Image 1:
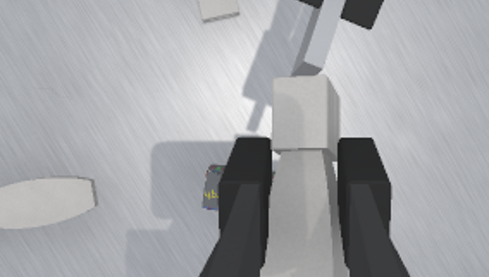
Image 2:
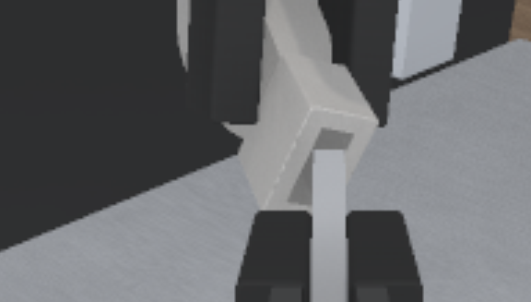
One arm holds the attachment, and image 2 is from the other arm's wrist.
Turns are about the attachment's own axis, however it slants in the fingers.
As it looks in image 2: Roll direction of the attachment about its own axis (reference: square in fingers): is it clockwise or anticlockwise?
Clockwise

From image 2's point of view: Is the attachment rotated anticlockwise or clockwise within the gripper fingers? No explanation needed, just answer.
Clockwise

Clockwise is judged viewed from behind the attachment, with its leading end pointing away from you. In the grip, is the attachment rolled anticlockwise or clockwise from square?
Anticlockwise

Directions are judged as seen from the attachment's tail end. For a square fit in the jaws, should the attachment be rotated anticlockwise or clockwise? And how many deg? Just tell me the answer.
Clockwise, 10.7 degrees
